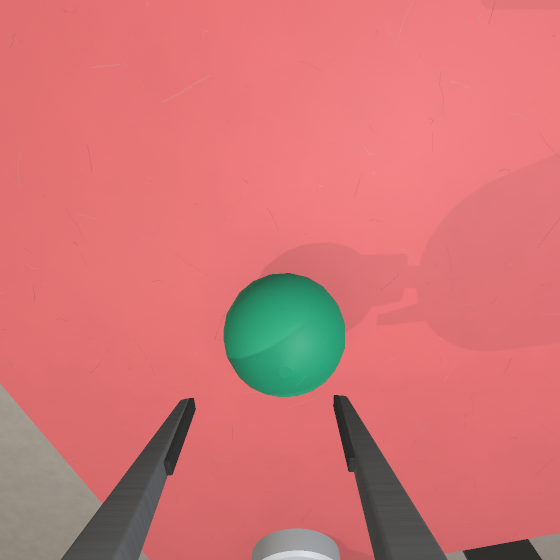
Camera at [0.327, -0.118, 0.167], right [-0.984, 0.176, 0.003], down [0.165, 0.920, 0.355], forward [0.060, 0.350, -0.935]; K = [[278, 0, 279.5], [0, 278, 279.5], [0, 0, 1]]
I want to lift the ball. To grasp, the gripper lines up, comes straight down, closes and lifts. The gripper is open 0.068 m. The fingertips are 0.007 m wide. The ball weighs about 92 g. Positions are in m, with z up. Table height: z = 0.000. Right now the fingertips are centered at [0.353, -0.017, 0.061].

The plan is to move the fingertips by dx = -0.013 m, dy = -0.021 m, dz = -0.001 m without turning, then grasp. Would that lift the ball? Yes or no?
No

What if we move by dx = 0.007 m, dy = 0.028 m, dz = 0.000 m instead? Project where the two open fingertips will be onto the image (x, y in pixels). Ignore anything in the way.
[198, 445] and [326, 442]

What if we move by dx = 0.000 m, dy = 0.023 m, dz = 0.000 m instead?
[207, 437] and [338, 434]

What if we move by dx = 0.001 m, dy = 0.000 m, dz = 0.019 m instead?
[181, 436] and [339, 433]

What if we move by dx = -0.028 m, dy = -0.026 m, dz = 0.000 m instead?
[238, 350] and [388, 346]
